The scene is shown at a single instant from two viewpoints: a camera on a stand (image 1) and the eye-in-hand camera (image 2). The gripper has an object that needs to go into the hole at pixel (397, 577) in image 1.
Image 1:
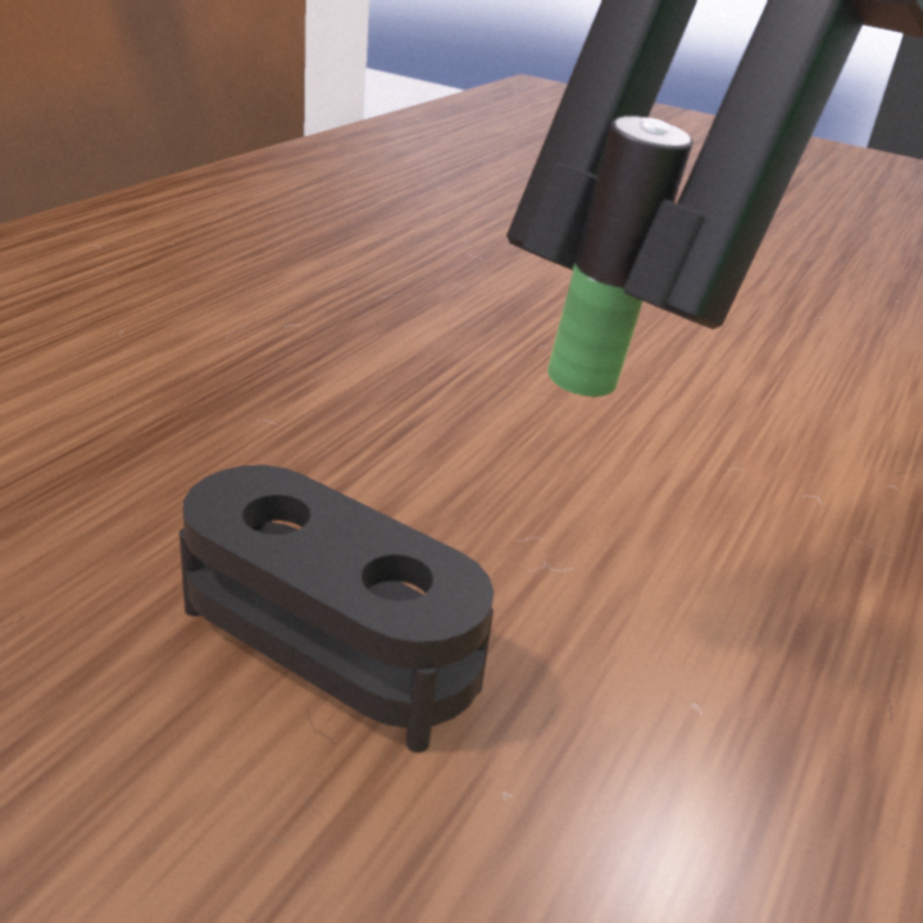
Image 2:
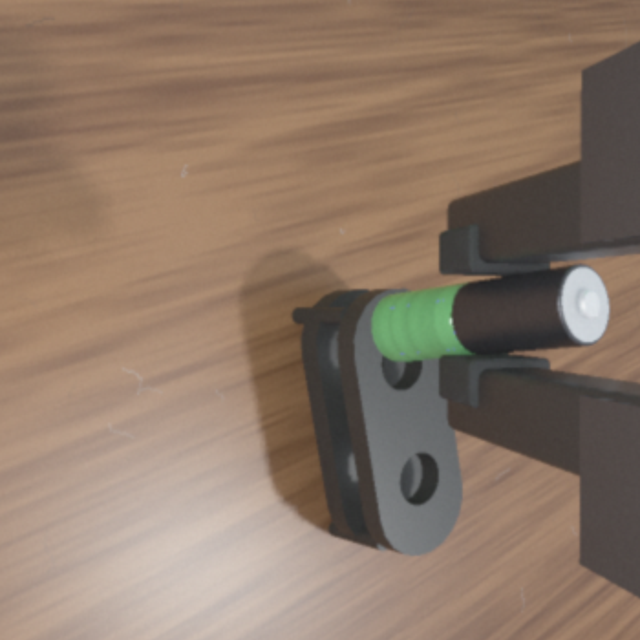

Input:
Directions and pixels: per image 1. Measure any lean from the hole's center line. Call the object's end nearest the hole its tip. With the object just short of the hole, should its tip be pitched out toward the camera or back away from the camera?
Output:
Out toward the camera

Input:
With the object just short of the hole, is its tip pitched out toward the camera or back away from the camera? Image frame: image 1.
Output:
Back away from the camera

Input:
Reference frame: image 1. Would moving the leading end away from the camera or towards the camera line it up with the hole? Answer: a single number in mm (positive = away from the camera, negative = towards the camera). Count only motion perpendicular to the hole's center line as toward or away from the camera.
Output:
-21

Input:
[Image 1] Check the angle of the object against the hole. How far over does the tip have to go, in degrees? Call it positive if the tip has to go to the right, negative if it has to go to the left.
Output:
+5°

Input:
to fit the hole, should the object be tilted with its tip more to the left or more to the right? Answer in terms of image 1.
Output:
right
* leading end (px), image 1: [581, 378]
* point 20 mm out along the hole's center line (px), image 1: [403, 496]
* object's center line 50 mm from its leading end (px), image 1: [652, 130]
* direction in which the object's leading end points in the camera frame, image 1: [-0.17, 0.79, 0.59]
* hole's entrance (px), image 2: [402, 363]
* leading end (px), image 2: [397, 327]
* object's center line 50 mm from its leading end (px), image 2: [586, 304]
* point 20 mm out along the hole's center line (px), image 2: [454, 367]
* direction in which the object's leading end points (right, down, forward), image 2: [-0.71, 0.08, 0.70]
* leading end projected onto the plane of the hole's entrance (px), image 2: [289, 324]
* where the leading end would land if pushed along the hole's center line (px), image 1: [552, 537]
